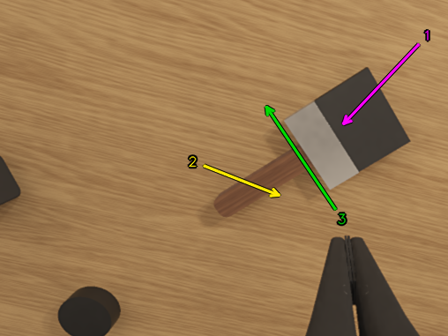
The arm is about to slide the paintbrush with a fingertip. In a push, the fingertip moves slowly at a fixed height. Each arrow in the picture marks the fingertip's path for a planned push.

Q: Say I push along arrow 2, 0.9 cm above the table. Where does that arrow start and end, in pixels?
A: From (204, 165) to (278, 195)

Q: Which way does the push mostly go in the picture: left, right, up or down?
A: right

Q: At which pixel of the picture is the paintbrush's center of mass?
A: (320, 146)

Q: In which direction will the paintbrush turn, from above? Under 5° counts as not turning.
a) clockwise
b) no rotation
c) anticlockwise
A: c
